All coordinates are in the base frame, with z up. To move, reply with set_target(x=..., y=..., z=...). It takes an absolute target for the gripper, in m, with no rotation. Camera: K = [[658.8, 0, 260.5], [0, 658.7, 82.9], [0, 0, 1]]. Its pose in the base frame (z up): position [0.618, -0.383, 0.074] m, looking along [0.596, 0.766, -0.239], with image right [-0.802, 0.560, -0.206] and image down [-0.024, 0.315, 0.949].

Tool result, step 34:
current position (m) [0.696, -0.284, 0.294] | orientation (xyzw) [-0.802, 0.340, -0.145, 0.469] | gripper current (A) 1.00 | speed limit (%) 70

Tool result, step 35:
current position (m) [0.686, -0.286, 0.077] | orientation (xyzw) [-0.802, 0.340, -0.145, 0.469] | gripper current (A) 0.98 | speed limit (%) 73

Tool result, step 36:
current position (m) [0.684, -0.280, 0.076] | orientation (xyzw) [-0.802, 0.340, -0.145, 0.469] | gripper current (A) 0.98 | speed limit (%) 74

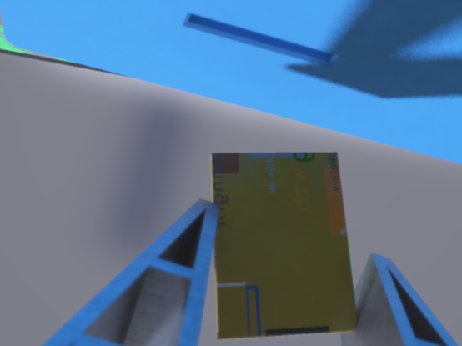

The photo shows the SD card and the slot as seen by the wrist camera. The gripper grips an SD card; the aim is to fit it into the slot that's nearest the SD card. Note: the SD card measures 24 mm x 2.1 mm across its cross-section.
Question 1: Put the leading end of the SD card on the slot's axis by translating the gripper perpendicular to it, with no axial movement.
set_target(x=0.678, y=-0.298, z=0.073)
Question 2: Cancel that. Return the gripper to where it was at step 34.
set_target(x=0.696, y=-0.284, z=0.294)
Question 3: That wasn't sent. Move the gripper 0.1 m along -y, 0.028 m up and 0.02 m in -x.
set_target(x=0.664, y=-0.380, z=0.104)
